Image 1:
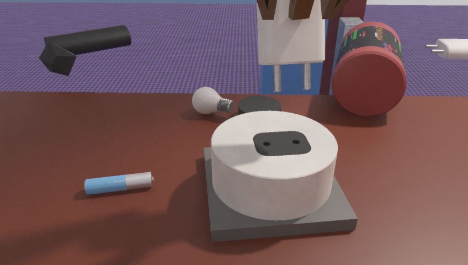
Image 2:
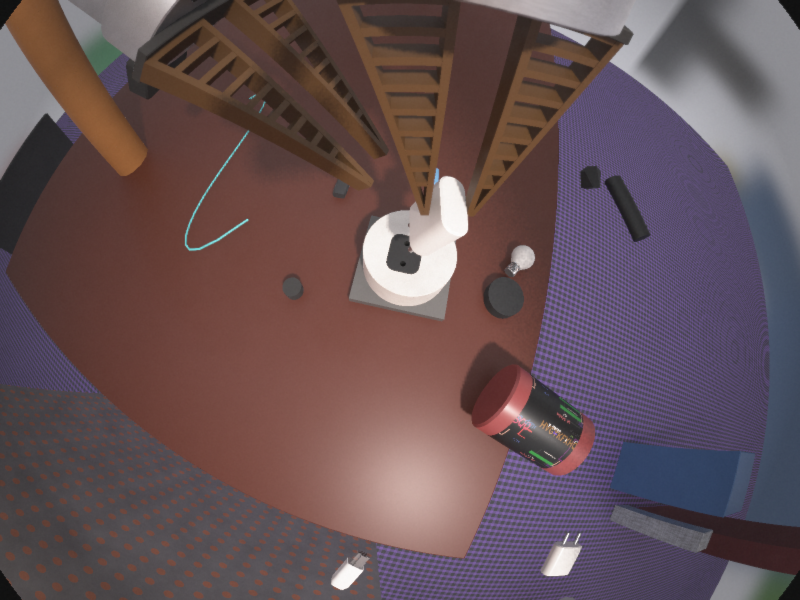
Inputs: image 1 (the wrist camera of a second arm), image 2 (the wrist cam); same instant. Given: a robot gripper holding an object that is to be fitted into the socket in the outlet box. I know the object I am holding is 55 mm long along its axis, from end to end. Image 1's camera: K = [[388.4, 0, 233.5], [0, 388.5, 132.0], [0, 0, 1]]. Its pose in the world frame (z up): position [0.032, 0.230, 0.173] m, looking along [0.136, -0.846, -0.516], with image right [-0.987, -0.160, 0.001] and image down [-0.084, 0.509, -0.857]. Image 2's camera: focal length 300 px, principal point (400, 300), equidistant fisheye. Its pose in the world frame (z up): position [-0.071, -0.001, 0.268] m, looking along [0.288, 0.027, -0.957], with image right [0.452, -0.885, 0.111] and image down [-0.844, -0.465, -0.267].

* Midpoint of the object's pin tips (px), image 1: (292, 90)
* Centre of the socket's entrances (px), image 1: (281, 142)
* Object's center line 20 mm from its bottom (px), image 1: (291, 55)
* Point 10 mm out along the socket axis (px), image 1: (282, 129)
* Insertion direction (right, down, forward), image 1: [0.00, 0.86, 0.52]
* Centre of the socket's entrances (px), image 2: (405, 253)
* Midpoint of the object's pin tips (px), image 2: (410, 237)
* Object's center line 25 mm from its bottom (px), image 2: (428, 224)
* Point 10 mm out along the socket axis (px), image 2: (406, 248)
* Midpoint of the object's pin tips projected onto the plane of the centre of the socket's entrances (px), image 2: (404, 257)
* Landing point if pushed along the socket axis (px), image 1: (287, 142)

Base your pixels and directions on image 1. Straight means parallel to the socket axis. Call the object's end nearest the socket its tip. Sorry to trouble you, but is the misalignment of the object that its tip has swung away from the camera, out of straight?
No

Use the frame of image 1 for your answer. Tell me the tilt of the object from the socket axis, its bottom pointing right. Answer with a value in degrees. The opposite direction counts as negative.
5

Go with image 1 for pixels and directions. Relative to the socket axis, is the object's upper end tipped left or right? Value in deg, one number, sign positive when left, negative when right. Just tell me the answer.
5

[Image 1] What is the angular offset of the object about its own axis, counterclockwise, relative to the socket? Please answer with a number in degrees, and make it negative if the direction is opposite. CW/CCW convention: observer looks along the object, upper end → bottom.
12

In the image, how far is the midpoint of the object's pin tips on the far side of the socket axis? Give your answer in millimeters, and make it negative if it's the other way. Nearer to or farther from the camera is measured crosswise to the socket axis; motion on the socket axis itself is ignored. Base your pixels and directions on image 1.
0.9

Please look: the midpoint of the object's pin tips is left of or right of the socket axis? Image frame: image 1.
Right

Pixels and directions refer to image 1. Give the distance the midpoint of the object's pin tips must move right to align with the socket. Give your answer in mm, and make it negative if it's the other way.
-3.9
